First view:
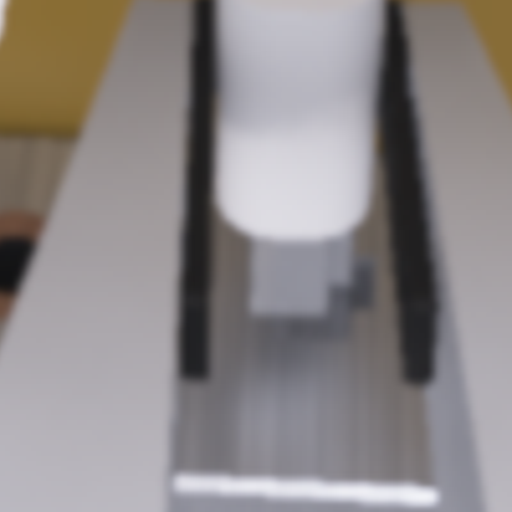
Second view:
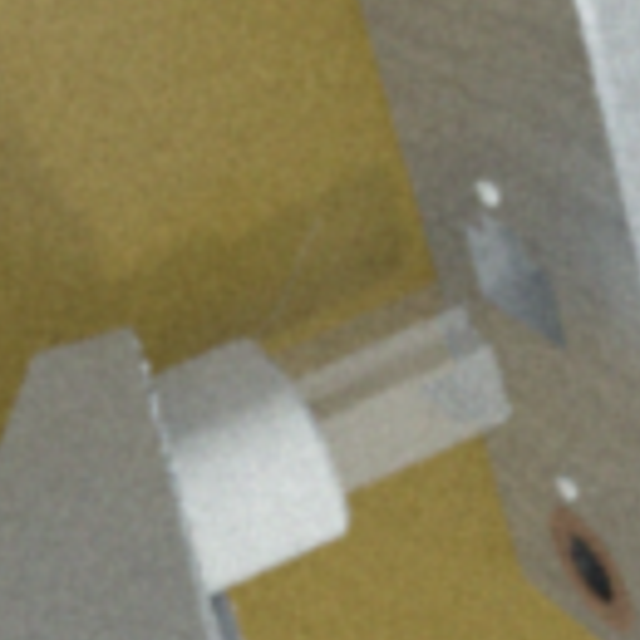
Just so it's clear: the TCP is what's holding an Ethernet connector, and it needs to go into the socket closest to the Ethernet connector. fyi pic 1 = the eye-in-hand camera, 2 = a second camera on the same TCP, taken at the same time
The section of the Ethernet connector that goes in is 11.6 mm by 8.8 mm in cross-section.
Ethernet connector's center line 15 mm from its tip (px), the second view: [297, 430]
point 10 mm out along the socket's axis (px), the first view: [316, 223]
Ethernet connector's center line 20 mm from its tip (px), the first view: [294, 120]
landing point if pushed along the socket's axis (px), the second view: [534, 318]
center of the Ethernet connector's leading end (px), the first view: [288, 262]
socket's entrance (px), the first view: [313, 280]
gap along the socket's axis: 5.9 mm
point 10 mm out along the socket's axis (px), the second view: [407, 341]

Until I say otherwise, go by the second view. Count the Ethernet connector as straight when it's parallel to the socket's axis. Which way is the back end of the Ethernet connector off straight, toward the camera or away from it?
Away from the camera, by 4.9°.
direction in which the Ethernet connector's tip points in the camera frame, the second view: [0.91, -0.40, 0.11]
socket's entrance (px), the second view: [515, 285]

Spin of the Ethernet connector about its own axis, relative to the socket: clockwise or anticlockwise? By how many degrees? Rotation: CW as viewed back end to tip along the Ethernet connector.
2.2 degrees anticlockwise

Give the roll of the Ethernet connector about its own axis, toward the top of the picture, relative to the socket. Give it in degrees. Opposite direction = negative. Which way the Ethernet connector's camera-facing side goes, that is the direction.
2.2
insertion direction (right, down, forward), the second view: [0.88, -0.43, 0.20]

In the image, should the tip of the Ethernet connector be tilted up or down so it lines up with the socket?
up

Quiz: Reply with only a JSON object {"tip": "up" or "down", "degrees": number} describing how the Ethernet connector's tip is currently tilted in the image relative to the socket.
{"tip": "down", "degrees": 3.0}
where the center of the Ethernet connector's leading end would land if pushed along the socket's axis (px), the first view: [287, 295]
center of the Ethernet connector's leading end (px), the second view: [470, 351]

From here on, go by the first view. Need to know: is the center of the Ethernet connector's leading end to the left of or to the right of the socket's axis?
left

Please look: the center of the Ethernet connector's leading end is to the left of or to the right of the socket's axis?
left
